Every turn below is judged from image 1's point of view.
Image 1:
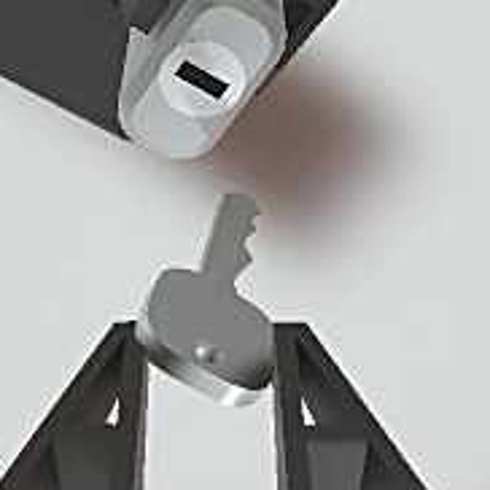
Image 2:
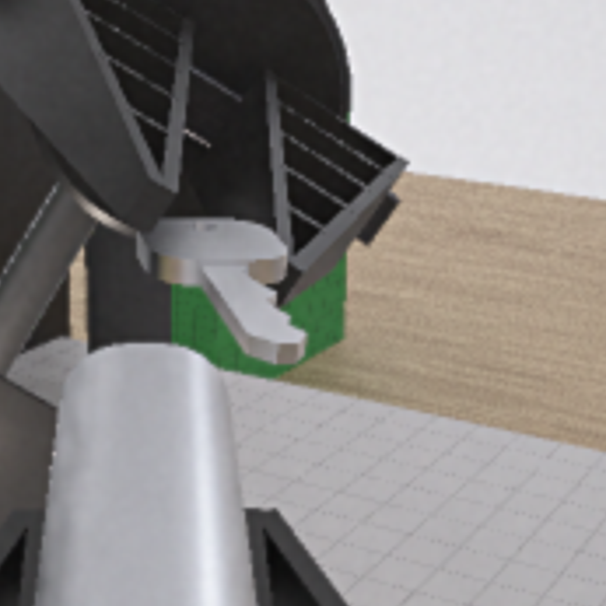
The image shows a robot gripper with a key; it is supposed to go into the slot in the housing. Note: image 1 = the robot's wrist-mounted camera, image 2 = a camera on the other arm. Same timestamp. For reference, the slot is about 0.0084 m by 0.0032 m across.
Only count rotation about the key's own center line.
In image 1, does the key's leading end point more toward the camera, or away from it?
Away

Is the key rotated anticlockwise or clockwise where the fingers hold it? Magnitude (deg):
29° clockwise

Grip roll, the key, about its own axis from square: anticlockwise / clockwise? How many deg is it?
29° clockwise
